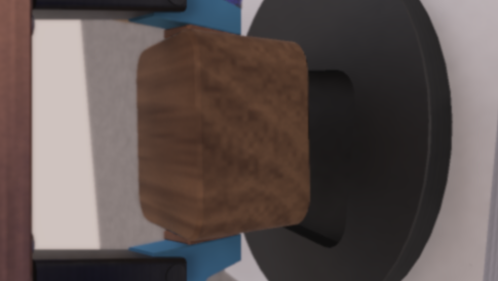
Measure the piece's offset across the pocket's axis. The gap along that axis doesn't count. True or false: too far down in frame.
False
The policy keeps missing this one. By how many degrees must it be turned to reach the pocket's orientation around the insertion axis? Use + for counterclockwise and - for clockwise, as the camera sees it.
-5.5°
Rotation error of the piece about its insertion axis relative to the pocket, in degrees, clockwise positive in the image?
-5.5
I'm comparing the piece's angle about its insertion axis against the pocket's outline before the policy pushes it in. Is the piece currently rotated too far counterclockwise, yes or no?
Yes.
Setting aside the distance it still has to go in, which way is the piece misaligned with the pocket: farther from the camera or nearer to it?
Farther
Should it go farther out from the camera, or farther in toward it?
Farther in toward the camera, 1 mm.
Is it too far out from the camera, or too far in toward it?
Too far out from the camera, 1 mm.
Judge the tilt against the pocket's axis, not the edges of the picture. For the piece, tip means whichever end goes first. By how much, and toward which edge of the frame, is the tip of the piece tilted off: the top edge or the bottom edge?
2.5° toward the top edge
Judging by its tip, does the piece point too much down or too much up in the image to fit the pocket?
up
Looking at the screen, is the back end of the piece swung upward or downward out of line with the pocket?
downward
